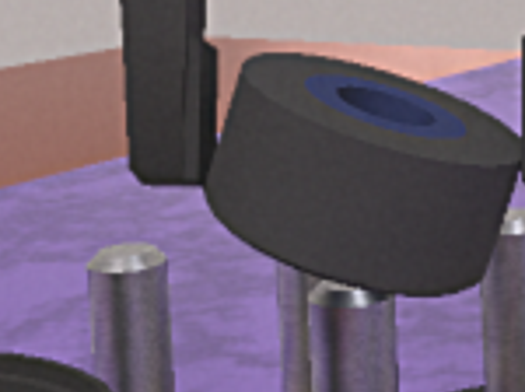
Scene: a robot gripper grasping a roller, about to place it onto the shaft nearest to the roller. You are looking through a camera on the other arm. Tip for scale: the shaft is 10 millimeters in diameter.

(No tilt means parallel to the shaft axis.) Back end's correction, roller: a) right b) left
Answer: b

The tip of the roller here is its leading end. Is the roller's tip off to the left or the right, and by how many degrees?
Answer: The left, 20°

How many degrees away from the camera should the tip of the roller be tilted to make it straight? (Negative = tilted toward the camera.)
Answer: -6°

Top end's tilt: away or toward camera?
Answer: toward

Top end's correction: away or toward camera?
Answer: away
